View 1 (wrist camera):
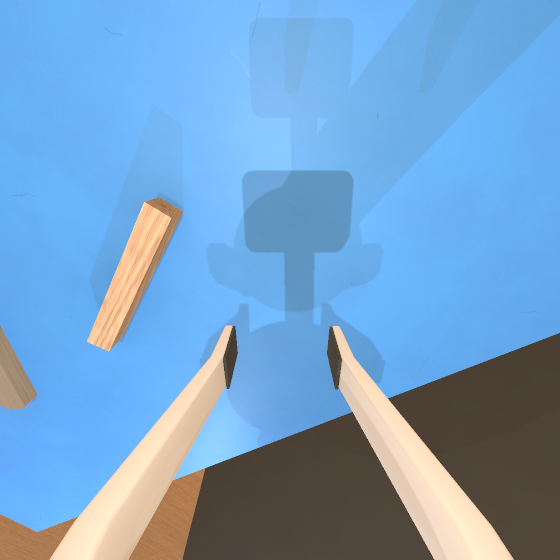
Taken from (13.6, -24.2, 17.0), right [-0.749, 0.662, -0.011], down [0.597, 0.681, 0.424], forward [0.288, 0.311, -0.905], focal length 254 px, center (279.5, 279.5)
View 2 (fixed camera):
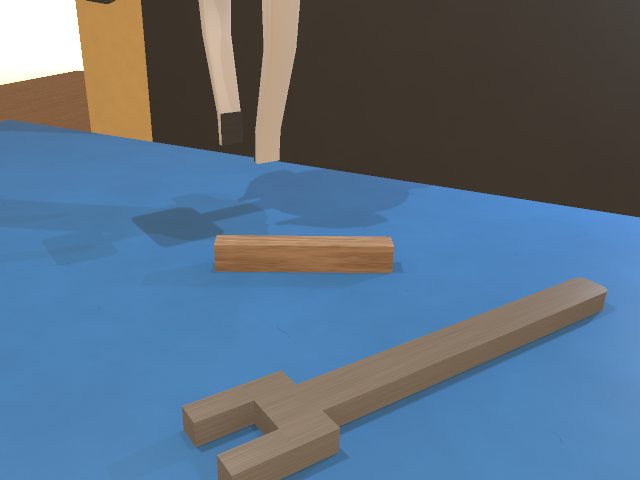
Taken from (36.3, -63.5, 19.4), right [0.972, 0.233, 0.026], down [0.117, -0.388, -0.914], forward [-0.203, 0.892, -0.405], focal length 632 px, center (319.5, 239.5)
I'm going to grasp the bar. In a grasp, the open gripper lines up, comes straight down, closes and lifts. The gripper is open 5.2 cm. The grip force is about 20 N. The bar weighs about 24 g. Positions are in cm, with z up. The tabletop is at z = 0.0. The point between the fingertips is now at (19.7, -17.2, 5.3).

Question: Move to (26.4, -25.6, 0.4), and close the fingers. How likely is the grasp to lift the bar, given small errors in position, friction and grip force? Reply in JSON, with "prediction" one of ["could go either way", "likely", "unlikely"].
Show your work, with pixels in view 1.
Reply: Open fingertips: (99, 274) and (171, 274)
Their height above the table: 0.4 cm
Way in: clear.
The fingers overlap it by 1.6 cm from their tips.
Width at the pads: 3.1 cm
Once gripped, the pads press on it head-on.
Weight: about 24 g
Center of mass: (132, 280), 0.2 cm horizontally from the middle of where it's gripped
The pads can hold that.
Answer: {"prediction": "likely"}
